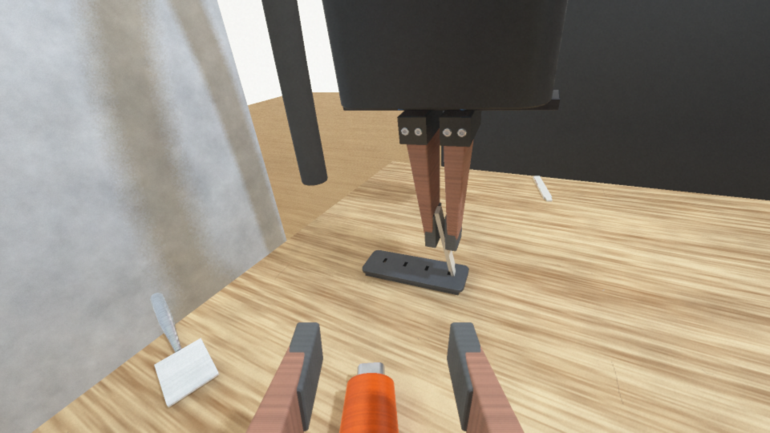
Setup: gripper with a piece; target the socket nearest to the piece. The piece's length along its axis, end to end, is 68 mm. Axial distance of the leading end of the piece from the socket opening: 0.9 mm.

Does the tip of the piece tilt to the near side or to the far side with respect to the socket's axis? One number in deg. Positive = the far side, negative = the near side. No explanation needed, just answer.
9
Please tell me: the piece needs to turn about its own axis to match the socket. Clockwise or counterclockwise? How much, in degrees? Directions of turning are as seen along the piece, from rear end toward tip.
Can't tell exactly from this view: probably between 32 deg clockwise and 18 deg counterclockwise. A closer look or another angle would help.
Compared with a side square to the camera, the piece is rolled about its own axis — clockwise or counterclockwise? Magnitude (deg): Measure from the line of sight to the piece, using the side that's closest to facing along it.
Unclear from this view: probably between 42 deg clockwise and 8 deg counterclockwise. I'd look again from closer, or from another side.
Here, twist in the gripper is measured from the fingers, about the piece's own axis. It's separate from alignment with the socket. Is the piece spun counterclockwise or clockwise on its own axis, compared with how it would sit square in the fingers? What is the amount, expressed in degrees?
Can't tell exactly from this view: somewhere between 29 deg clockwise and 21 deg counterclockwise. A closer look or another angle would help.
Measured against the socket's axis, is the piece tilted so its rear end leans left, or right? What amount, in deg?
Left, 10 deg
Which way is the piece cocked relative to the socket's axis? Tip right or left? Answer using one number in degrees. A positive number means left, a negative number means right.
-10
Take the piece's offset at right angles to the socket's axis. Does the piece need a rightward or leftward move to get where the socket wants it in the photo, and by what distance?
Leftward, 3.4 mm
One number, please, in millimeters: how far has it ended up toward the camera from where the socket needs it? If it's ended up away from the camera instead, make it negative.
+2.2 mm
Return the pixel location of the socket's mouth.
(449, 272)
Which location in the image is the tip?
(453, 273)
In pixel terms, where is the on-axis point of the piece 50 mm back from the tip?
(442, 228)
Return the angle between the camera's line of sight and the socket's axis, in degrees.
50 deg
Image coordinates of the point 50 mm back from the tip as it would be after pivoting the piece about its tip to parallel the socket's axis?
(454, 221)
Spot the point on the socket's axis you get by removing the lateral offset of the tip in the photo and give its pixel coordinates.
(449, 271)
